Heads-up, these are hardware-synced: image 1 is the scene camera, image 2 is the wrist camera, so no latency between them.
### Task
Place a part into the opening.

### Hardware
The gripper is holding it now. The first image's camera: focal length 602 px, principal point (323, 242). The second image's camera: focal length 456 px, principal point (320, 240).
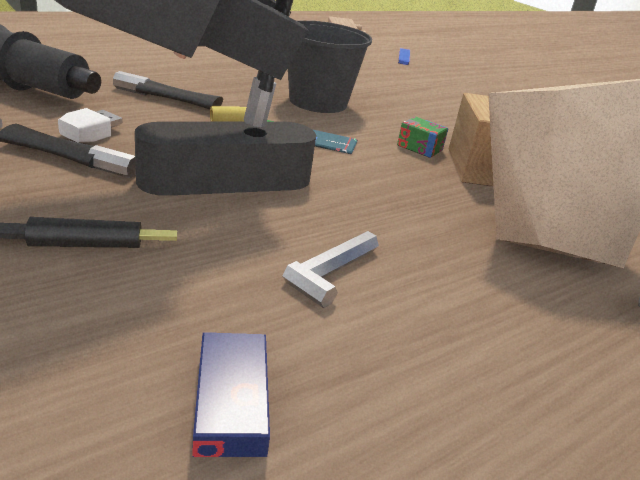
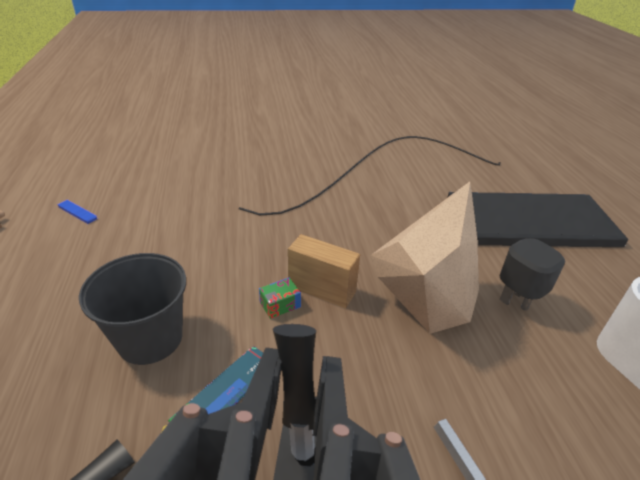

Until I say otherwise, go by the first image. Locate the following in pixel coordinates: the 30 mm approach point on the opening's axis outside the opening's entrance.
(260, 64)

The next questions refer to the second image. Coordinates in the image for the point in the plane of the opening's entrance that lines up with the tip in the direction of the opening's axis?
(303, 454)

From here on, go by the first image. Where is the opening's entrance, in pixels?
(255, 132)

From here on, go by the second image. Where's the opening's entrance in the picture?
(306, 454)

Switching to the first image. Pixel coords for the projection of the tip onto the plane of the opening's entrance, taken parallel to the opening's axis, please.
(253, 130)

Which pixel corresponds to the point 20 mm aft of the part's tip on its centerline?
(265, 78)

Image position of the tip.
(254, 123)

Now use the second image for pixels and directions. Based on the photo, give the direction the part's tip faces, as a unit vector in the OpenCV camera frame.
[0.03, 0.89, 0.46]

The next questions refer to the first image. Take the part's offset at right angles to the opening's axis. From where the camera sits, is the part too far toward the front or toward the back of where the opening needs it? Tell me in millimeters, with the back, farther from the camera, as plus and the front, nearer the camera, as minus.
+1.3 mm

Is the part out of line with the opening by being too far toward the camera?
No

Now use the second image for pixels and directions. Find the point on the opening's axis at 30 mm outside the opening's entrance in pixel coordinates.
(307, 415)

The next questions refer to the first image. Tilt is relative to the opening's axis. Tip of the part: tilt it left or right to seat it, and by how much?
Right by 9°

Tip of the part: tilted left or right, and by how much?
Left by 9°

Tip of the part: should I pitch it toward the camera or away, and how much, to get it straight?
Away, 8°

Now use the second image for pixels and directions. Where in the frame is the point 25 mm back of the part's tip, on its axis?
(300, 407)

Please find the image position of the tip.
(303, 450)

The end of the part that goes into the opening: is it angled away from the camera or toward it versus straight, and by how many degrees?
Toward the camera, 11°

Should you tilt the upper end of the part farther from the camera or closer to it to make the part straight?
closer

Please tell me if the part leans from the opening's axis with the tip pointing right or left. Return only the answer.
right

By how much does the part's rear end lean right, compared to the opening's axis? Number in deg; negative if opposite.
-4
